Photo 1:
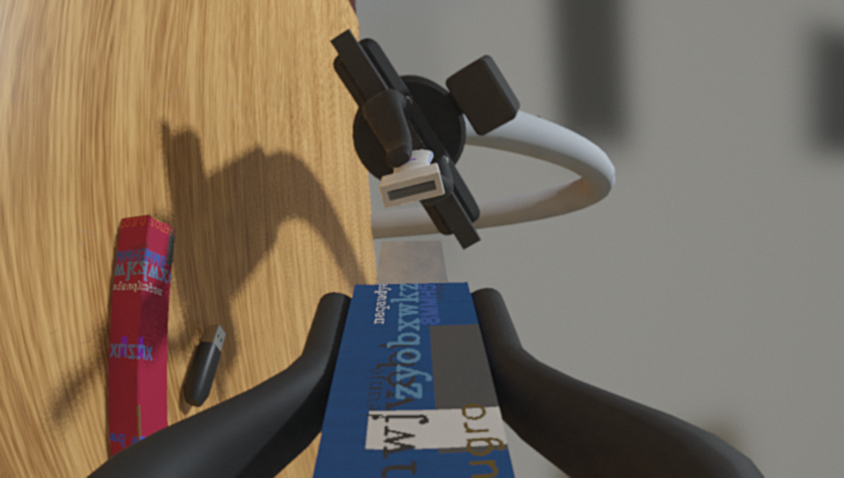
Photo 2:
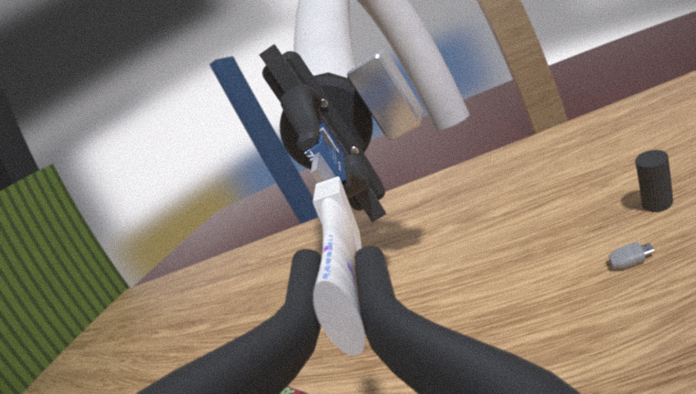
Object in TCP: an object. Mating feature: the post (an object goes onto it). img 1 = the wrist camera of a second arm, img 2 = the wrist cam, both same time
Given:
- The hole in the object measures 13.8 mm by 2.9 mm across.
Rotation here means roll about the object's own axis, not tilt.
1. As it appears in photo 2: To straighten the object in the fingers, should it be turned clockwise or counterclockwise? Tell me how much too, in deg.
clockwise, 17.3°

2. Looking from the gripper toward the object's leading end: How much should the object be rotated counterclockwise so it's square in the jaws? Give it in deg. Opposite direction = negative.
-17.3

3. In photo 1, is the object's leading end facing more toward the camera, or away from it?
toward

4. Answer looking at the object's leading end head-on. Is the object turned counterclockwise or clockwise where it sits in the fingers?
clockwise
